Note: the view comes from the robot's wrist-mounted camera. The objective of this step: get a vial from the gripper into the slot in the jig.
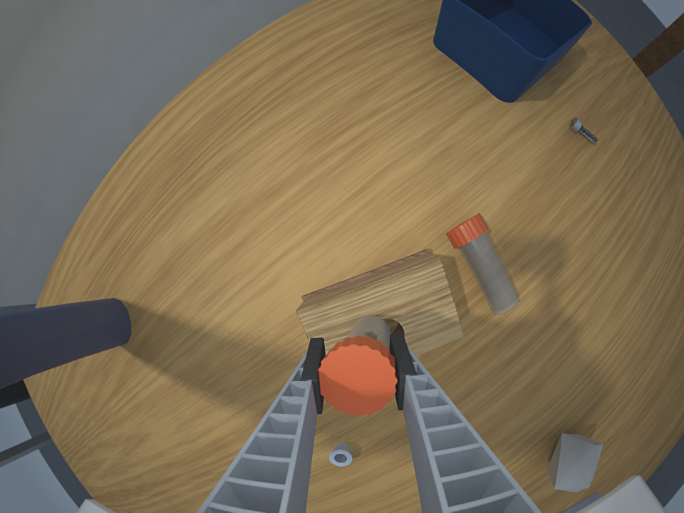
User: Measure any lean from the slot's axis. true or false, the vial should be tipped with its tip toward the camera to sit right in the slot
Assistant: true

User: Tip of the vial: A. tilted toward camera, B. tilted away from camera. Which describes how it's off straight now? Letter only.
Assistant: B

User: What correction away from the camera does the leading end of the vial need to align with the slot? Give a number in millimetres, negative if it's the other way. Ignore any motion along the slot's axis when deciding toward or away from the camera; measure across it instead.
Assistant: 5.4
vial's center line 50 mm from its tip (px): x=363, y=360
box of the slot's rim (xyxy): [366, 318, 404, 354]
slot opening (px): x=385, y=336
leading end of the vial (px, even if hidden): x=371, y=334
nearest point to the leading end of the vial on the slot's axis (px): x=386, y=339
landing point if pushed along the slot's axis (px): x=370, y=331
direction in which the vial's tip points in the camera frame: [0.18, 0.02, 0.98]

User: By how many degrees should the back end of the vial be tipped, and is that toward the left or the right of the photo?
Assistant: 5°, toward the right.

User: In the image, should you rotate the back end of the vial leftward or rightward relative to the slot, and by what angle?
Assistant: Rightward, 5°
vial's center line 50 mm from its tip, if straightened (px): x=374, y=369
